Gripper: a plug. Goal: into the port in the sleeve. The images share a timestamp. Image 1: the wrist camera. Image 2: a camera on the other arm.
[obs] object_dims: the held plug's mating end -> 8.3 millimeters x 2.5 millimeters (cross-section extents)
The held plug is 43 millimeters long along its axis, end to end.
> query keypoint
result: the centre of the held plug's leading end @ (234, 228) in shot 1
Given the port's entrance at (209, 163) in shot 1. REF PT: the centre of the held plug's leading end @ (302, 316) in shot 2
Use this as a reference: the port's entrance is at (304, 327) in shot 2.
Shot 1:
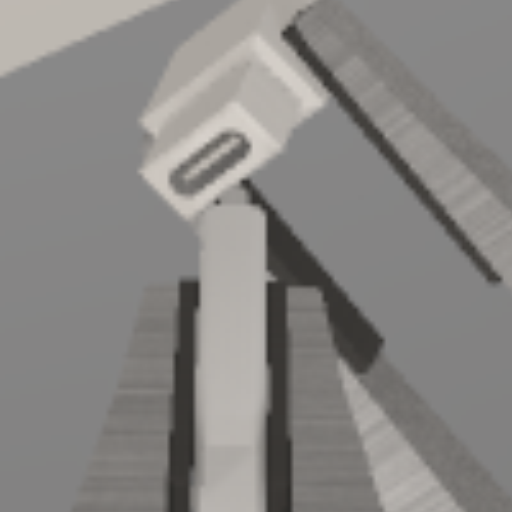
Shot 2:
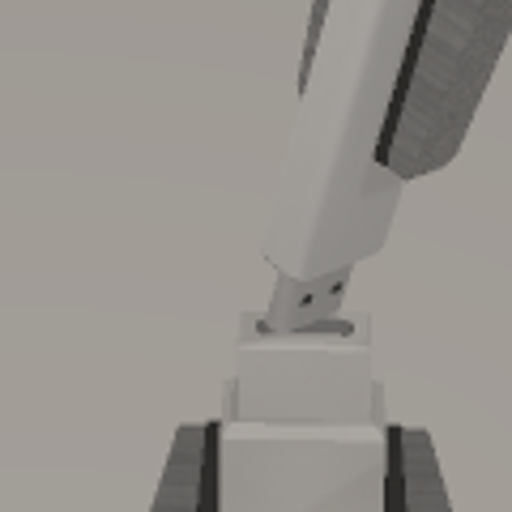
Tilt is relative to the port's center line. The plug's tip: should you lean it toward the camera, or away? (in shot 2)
toward
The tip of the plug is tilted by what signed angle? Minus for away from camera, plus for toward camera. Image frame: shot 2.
-4°
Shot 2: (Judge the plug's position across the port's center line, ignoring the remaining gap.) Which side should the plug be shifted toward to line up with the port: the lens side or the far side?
the far side
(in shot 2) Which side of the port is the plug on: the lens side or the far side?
the lens side
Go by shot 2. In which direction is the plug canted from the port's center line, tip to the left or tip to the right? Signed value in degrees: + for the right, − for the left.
-13
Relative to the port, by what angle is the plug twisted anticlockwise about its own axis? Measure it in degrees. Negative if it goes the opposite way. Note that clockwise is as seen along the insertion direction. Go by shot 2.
45
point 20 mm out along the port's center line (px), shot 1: (153, 290)
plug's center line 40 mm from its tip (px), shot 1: (229, 480)
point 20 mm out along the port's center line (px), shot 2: (308, 129)
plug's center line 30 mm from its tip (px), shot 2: (391, 20)
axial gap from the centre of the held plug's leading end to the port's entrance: 4 mm
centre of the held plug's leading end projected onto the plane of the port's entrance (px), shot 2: (301, 357)
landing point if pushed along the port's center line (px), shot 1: (244, 202)
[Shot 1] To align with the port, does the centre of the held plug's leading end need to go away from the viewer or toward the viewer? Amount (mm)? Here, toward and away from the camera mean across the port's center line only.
toward, 2 mm
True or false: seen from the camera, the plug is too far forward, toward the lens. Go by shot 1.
False
